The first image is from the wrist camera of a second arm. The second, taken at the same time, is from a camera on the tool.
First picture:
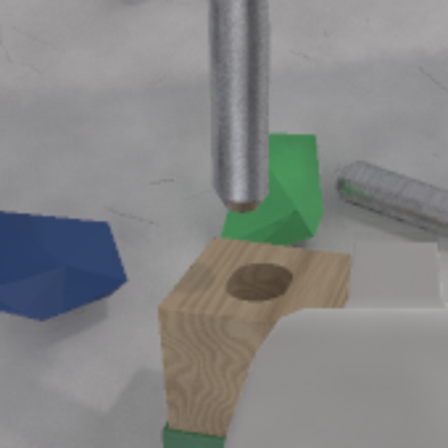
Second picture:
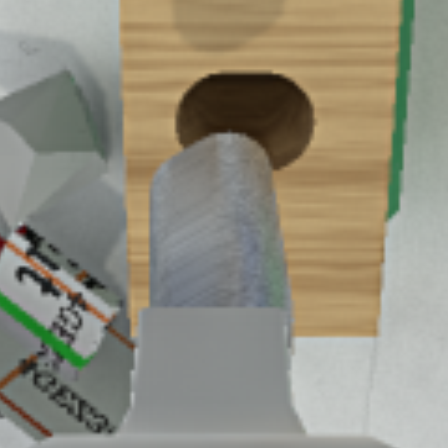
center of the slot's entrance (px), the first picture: [259, 281]
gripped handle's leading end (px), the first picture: [240, 204]
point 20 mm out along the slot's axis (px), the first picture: [257, 206]
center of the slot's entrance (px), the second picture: [244, 123]
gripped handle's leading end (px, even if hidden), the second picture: [209, 170]
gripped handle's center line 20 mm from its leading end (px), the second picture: [215, 242]
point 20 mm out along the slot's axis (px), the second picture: [247, 181]
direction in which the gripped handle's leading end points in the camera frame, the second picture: [-0.03, -0.56, 0.83]
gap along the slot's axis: 22.3 mm
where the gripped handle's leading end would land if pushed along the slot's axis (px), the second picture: [210, 106]
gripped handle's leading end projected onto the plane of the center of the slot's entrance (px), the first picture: [243, 289]
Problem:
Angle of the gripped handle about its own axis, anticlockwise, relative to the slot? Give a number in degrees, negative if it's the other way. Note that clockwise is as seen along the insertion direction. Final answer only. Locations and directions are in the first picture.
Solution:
+31
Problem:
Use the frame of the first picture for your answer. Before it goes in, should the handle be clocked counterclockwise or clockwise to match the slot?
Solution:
clockwise
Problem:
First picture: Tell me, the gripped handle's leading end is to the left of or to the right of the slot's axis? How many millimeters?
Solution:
left, 4.0 mm
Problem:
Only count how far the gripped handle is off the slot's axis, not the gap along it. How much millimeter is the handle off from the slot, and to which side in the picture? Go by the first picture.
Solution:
4.0 mm to the left
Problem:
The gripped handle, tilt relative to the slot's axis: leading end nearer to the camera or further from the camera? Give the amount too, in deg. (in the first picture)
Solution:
nearer, 1°
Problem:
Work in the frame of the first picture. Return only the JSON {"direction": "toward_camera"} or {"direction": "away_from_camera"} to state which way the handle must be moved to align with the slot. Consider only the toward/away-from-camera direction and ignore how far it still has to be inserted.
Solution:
{"direction": "away_from_camera"}
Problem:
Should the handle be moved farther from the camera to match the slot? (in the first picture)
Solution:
Yes
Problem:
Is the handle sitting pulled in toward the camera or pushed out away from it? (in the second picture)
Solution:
Pulled in toward the camera, 2.7 mm.
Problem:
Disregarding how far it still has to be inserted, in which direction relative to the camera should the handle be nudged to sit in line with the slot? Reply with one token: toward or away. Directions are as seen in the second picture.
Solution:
away
